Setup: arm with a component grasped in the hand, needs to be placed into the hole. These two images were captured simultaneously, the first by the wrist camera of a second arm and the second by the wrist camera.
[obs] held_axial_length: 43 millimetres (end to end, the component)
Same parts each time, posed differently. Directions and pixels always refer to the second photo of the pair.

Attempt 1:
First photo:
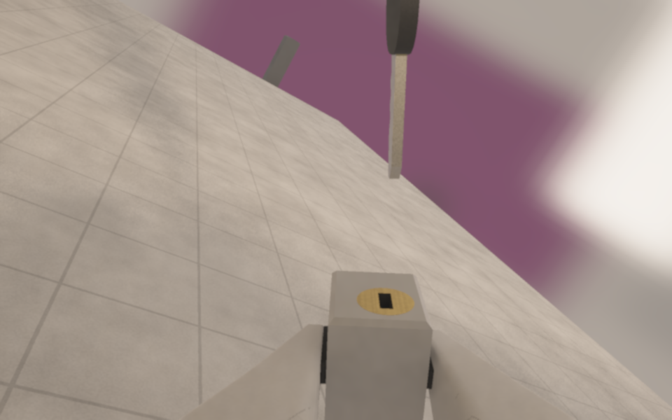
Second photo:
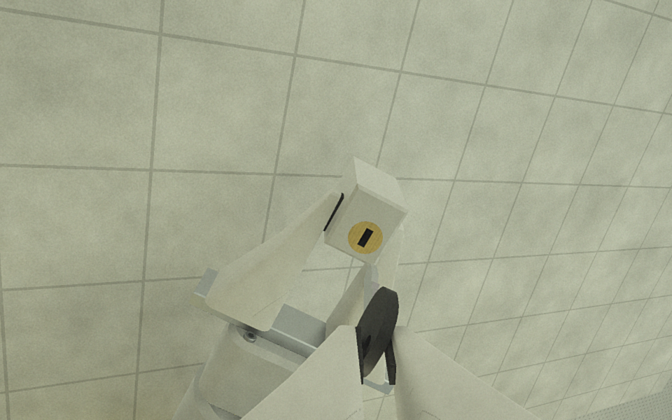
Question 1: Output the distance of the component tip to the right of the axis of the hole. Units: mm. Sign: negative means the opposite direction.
1

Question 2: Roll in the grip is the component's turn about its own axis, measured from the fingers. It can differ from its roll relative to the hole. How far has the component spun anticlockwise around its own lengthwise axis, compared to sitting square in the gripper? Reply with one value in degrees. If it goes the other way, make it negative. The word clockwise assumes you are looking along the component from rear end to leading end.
-25

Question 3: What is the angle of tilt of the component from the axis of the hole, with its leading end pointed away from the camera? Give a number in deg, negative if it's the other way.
-1
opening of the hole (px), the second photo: (365, 237)
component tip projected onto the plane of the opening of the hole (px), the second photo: (367, 234)

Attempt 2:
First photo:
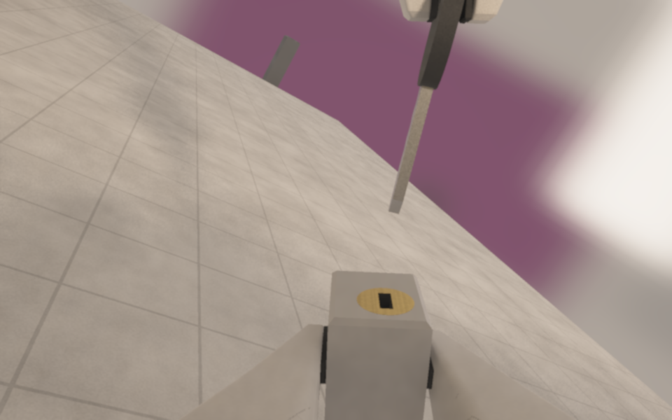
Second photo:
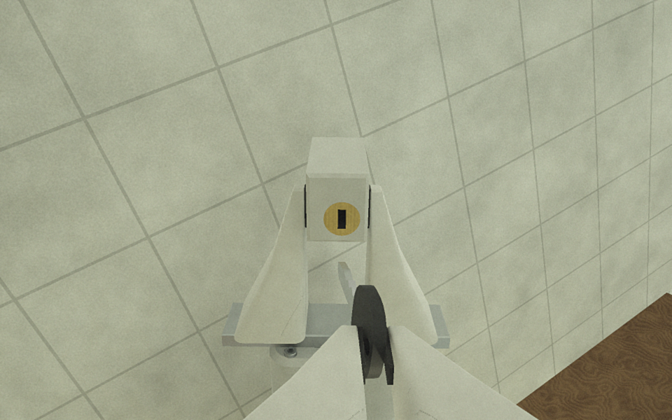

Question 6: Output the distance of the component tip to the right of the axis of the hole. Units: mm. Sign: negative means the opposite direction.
0

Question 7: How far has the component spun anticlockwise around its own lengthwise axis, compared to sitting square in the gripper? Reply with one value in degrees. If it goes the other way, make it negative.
-5

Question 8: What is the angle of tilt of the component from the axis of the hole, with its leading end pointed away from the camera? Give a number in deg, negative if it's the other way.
1
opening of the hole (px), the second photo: (341, 219)
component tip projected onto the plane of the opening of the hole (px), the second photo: (340, 232)
